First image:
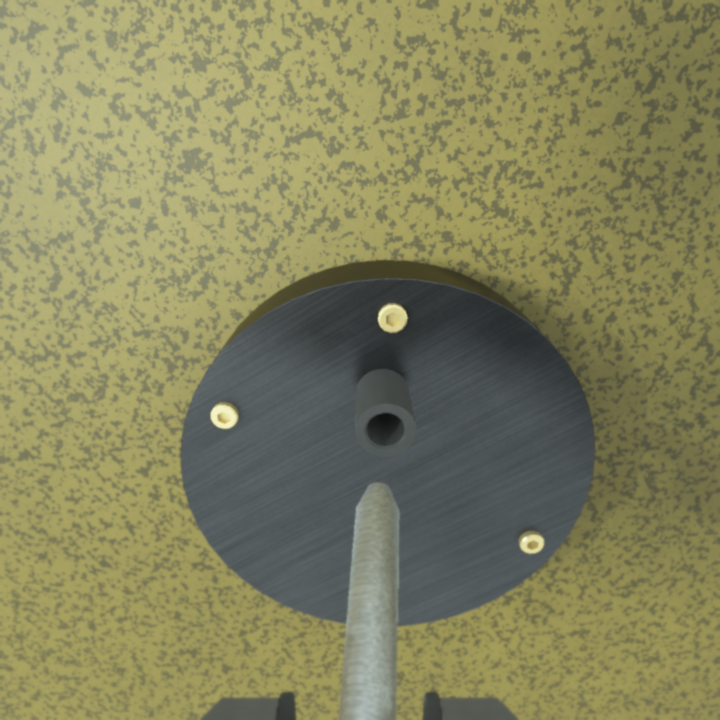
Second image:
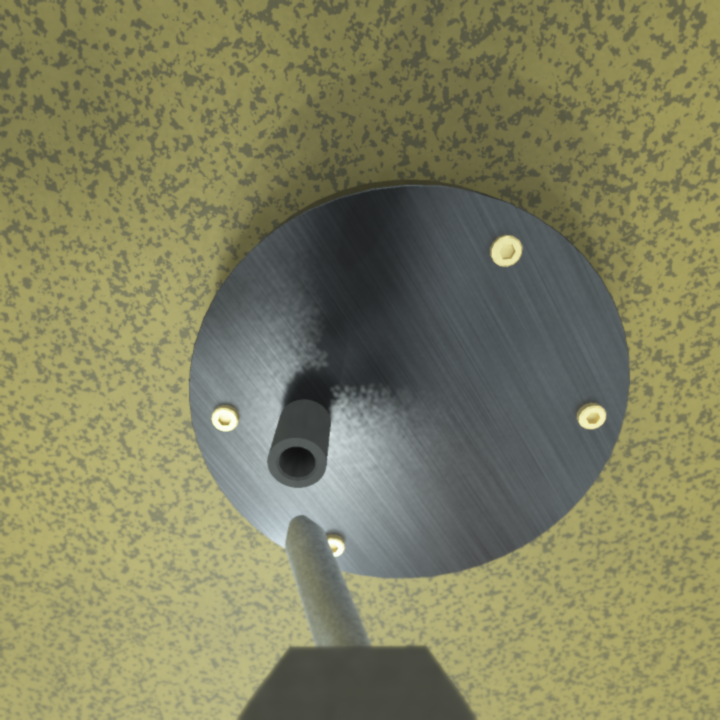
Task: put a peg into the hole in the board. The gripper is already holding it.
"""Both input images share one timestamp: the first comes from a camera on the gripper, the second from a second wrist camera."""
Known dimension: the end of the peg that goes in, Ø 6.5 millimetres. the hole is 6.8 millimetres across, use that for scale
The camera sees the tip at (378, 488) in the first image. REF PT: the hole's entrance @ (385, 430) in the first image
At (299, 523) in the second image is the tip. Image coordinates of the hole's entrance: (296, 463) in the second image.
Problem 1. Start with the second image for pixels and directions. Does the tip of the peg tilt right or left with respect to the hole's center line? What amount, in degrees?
Left, 21 degrees
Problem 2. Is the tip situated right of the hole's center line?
Yes
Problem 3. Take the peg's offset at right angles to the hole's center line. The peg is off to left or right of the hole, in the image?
Right
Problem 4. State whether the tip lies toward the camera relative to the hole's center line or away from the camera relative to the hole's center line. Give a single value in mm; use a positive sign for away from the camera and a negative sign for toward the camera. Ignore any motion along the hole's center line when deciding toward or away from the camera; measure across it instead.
1.3
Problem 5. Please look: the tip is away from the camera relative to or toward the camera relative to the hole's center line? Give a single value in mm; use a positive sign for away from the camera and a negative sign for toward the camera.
1.3
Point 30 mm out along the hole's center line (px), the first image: (397, 554)
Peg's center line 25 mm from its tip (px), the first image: (369, 669)
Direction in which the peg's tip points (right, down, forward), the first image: [0.07, -0.69, 0.72]
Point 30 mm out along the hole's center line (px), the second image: (270, 595)
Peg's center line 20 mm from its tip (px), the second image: (338, 631)
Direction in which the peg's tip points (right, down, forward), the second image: [-0.35, -0.43, 0.83]
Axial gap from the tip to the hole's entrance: 14.3 mm
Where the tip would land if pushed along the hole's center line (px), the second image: (307, 471)
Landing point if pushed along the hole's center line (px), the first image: (375, 439)
